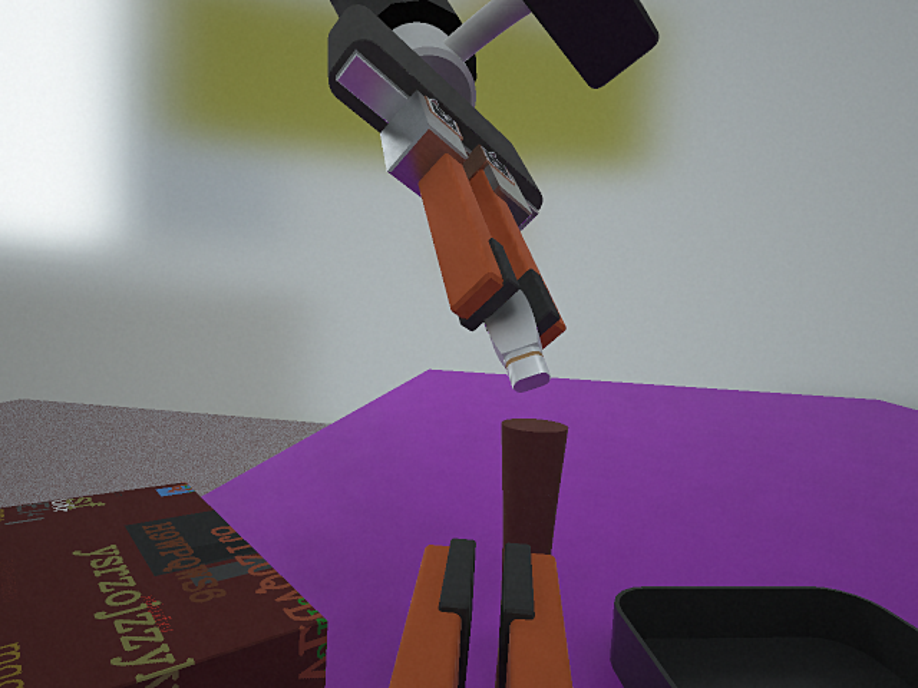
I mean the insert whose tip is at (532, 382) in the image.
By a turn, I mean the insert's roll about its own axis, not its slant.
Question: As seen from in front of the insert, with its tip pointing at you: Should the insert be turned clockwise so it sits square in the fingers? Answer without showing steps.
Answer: no
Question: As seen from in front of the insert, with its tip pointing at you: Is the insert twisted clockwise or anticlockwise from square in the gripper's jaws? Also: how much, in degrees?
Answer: 30° clockwise
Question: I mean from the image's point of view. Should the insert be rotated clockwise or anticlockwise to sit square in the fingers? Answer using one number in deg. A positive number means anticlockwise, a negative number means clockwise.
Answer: 30
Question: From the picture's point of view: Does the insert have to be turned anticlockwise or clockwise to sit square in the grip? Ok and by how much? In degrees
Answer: 30° anticlockwise
